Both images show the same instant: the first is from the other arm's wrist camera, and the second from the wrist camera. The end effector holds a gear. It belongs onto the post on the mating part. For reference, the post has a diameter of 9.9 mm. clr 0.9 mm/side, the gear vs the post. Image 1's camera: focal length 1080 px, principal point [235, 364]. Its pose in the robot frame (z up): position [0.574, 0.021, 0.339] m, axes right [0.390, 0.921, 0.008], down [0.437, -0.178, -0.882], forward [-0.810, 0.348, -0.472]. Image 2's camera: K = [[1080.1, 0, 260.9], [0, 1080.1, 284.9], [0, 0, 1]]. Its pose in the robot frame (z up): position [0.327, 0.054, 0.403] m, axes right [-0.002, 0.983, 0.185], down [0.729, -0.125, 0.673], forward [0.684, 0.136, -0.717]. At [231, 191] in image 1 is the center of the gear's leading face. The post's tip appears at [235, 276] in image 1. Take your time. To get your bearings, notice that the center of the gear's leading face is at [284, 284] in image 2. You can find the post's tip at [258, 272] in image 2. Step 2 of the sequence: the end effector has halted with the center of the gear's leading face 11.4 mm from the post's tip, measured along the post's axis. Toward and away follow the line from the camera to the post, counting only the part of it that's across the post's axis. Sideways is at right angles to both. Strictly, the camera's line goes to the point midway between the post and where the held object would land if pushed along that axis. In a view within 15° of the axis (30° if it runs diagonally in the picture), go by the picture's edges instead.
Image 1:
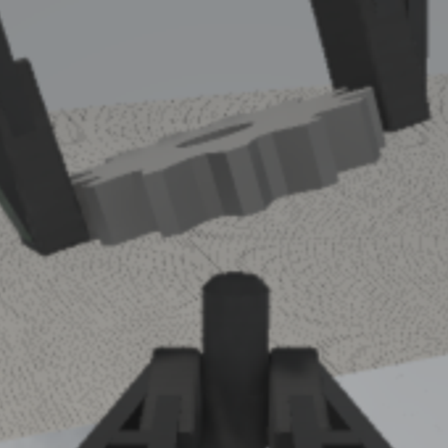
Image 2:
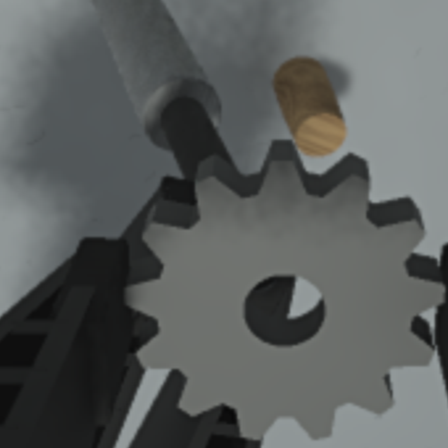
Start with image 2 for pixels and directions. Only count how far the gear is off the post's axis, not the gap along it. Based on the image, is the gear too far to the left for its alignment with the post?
No
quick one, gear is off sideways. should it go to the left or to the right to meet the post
to the left
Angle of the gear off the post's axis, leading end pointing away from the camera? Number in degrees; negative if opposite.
11
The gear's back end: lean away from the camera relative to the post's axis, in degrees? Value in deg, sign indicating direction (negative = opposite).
-11
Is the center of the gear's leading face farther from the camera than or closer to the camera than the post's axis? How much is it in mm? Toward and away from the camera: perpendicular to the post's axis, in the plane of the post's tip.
3.8 mm closer
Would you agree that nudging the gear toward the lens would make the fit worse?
Yes
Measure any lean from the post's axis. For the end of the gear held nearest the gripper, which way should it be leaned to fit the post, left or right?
right
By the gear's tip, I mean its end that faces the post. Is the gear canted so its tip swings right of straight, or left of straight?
Right
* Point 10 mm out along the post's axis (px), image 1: [235, 206]
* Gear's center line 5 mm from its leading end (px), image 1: [221, 158]
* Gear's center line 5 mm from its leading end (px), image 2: [284, 300]
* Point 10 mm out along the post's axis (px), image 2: [275, 305]
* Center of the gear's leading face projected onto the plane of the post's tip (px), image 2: [265, 246]
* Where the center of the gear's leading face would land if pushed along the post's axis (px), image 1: [231, 269]
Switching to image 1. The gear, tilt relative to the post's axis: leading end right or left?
Right
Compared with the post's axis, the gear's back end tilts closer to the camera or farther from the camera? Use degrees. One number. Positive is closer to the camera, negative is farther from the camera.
1
